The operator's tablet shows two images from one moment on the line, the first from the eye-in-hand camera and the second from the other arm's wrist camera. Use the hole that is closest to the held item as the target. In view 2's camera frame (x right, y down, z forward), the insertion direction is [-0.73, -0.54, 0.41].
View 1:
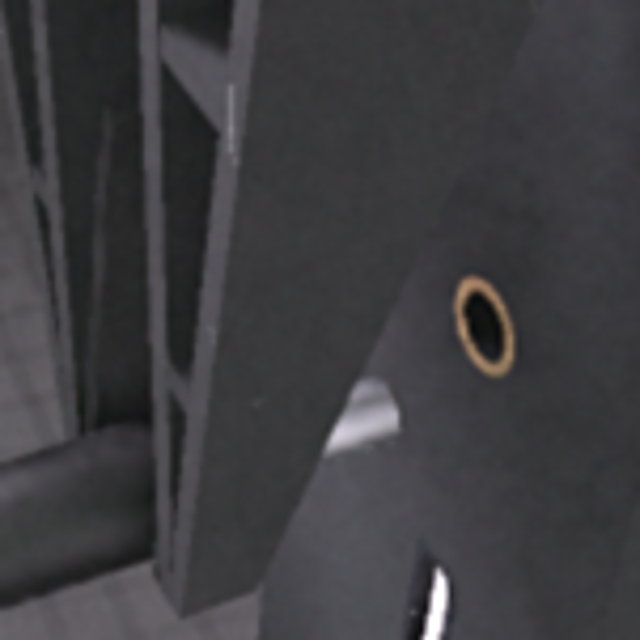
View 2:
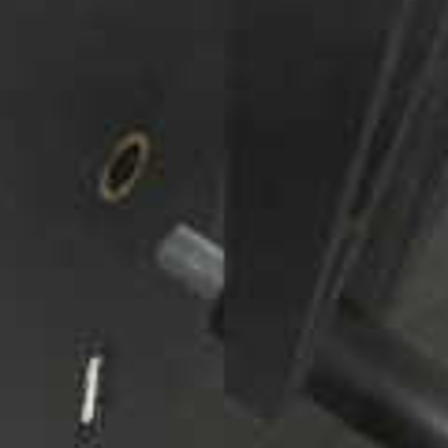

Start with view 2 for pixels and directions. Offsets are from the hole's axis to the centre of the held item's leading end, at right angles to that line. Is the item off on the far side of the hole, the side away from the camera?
Yes
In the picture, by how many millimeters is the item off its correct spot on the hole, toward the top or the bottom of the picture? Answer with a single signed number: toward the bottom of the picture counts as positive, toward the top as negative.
+4.8 mm
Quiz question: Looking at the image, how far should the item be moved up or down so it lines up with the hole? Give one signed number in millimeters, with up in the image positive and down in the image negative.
+4.8 mm
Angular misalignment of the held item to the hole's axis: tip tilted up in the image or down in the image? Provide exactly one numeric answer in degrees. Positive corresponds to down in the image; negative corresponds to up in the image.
-2.2
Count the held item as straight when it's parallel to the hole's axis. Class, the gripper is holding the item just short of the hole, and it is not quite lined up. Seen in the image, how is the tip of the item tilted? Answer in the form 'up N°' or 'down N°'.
up 2.2°
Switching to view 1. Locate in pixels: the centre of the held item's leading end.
x=391, y=406
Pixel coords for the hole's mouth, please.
x=484, y=326
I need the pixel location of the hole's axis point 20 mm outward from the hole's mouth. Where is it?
x=265, y=403
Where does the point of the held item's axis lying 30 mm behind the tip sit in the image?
x=53, y=519
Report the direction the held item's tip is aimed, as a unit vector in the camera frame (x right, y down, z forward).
[0.92, -0.32, 0.21]
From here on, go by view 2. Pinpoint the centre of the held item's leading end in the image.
x=166, y=243
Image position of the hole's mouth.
x=123, y=167
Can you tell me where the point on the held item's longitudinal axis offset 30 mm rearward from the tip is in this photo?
x=379, y=383
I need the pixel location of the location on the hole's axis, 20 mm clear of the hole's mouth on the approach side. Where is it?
x=267, y=250
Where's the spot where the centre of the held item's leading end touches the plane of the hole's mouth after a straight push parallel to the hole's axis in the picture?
x=115, y=212
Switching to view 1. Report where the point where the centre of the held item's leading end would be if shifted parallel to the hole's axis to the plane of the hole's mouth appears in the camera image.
x=469, y=378
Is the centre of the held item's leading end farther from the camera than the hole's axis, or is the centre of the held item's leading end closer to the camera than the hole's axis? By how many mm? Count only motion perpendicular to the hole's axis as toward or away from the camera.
farther, 5.2 mm
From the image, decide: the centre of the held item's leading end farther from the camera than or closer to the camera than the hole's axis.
farther
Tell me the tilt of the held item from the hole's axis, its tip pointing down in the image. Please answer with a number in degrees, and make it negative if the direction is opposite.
1.0
